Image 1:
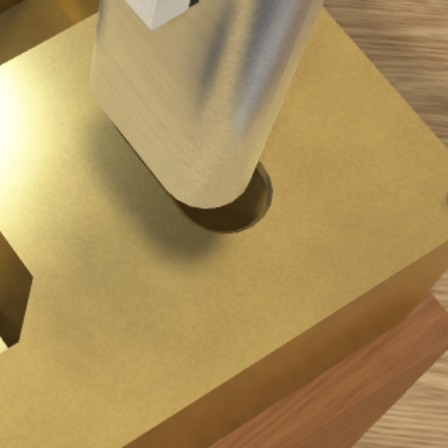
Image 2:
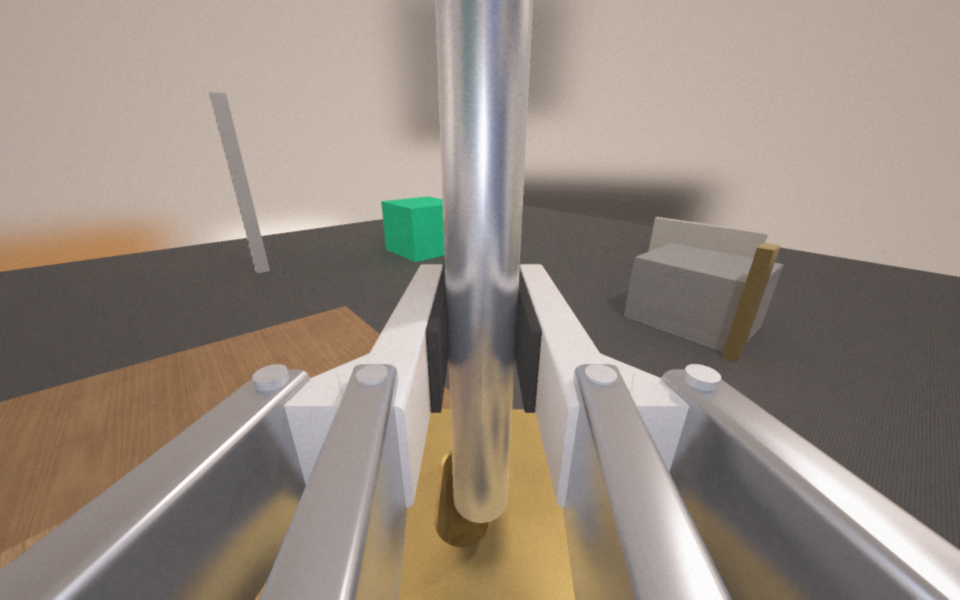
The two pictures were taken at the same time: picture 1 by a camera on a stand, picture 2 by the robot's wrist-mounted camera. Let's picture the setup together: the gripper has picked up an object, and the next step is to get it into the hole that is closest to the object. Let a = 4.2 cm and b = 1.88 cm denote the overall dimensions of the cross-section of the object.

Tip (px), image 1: (169, 122)
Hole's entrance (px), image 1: (189, 147)
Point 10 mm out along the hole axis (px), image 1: (196, 122)
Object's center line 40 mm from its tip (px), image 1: (201, 1)
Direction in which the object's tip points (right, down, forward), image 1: [0.00, 0.36, 0.93]
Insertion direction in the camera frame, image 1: [0.00, 0.36, 0.93]
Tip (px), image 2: (480, 468)
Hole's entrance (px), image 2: (464, 489)
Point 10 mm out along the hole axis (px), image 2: (464, 471)
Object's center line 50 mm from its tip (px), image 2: (481, 355)
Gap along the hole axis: 13.4 mm
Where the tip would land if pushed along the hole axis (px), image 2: (480, 493)
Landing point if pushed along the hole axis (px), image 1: (160, 155)
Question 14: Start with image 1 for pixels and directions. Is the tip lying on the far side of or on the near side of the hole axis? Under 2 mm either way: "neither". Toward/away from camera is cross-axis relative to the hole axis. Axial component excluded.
Near side
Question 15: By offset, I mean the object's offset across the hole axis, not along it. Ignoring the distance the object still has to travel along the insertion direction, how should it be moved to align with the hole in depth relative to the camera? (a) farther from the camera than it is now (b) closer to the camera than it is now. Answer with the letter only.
a
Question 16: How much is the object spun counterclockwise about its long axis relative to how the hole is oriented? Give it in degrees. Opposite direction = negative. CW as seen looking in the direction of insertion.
0
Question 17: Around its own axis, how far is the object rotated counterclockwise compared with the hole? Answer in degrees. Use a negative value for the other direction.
0
